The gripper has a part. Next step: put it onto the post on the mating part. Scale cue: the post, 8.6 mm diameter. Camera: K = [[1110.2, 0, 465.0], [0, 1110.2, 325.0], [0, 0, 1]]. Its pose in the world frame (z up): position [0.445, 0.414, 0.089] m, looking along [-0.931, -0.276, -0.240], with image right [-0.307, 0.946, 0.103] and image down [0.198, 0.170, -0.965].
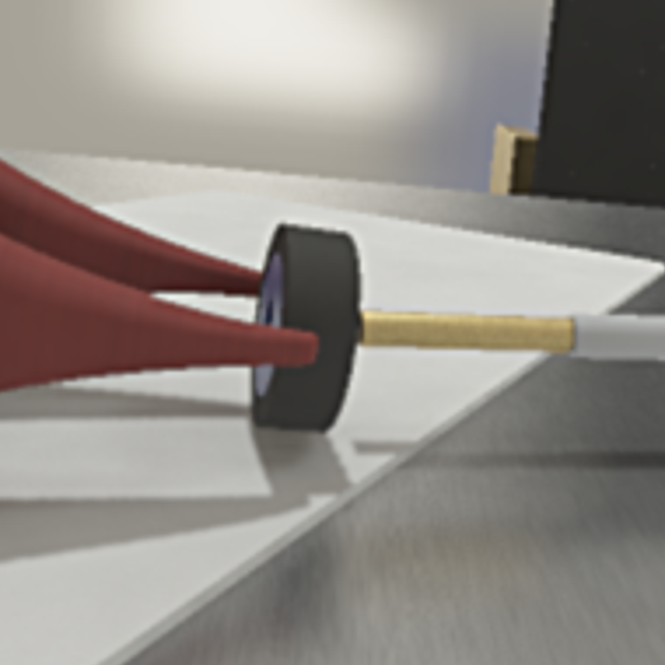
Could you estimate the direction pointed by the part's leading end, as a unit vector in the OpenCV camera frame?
[0.94, 0.11, 0.32]
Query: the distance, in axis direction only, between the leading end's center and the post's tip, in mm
5.2 mm
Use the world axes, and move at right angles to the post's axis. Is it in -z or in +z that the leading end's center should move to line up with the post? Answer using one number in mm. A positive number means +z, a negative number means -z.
0.5
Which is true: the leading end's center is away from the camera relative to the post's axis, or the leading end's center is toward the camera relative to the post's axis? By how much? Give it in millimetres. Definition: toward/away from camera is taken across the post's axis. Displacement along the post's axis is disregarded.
Hard to tell from this view: probably between 5.0 mm toward and 12.0 mm away. A closer look or another angle would help.
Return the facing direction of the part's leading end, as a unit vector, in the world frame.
[-0.56, 0.82, -0.09]
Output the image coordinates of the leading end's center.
(336, 332)
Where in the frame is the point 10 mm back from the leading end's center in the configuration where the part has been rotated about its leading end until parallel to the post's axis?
(292, 331)
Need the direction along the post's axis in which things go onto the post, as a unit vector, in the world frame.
[-0.55, 0.83, 0.00]
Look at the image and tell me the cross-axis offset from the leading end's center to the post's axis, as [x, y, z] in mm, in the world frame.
[-1.7, -1.2, 0.5]
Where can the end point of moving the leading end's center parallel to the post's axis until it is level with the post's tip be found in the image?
(359, 333)
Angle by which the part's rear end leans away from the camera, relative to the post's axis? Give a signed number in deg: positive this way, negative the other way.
-2
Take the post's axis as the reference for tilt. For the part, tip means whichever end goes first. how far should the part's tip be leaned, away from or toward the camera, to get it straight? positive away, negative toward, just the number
-2°
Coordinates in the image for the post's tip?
(358, 328)
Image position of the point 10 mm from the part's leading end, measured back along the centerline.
(292, 327)
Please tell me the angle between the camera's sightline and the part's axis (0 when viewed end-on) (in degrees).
78°
